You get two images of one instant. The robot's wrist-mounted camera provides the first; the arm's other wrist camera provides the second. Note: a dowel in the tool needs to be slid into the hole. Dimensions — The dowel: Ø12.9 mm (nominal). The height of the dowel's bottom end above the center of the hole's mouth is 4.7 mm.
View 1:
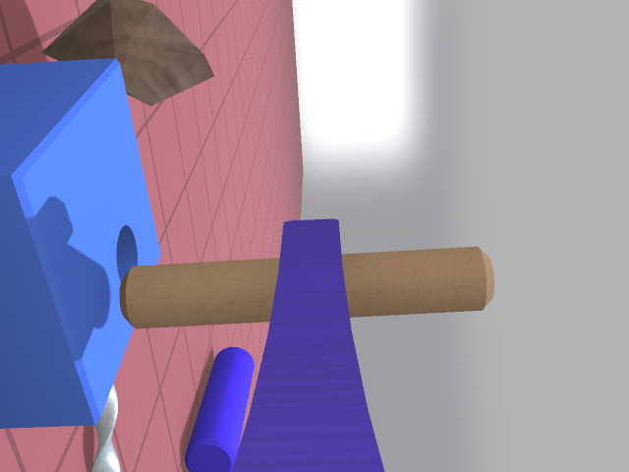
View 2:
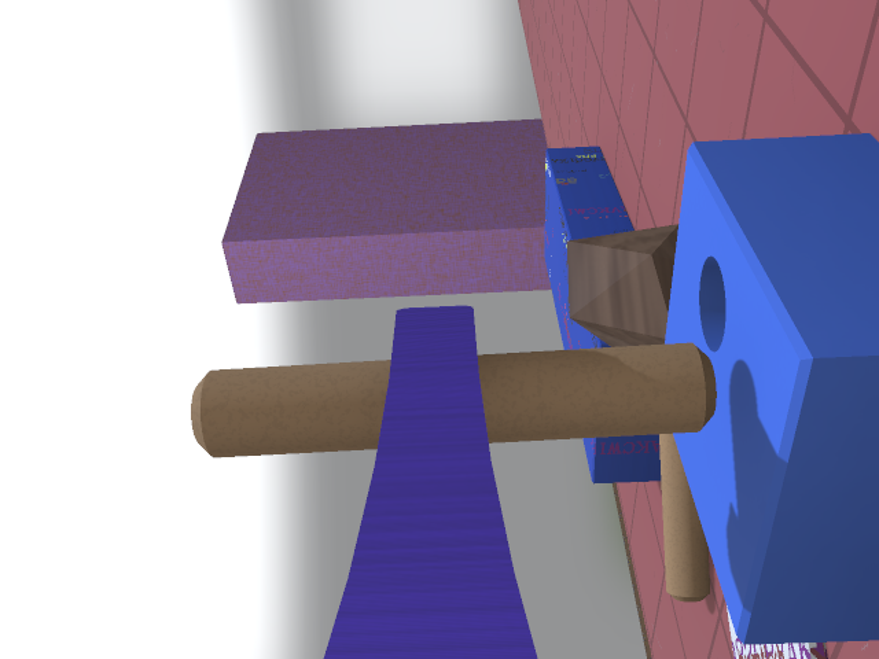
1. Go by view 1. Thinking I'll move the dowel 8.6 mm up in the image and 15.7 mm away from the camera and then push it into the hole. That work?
Yes. It's already straight, so go ahead.
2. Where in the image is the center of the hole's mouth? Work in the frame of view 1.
[127, 257]
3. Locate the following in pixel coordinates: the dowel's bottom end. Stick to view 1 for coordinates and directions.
[126, 297]
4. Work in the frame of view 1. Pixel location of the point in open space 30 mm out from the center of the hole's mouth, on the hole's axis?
[256, 252]
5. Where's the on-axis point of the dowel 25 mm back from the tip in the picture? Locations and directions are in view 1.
[247, 291]
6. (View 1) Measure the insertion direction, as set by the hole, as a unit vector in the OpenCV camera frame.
[-1.00, 0.04, 0.03]
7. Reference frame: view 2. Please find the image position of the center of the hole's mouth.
[711, 304]
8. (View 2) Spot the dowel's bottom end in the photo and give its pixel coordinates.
[708, 386]
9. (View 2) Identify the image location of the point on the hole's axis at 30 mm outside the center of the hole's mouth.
[522, 312]
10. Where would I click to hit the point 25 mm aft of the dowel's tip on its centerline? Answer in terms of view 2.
[534, 396]
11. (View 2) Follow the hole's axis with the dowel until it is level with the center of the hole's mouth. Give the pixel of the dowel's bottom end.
[741, 385]
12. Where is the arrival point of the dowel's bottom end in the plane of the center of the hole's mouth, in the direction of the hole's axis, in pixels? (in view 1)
[104, 298]
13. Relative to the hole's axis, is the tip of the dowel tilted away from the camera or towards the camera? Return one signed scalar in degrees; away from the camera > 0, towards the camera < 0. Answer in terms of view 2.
-1
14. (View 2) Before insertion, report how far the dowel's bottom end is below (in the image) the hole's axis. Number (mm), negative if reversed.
12.4
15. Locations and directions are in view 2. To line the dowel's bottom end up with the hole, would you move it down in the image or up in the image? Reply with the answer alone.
up
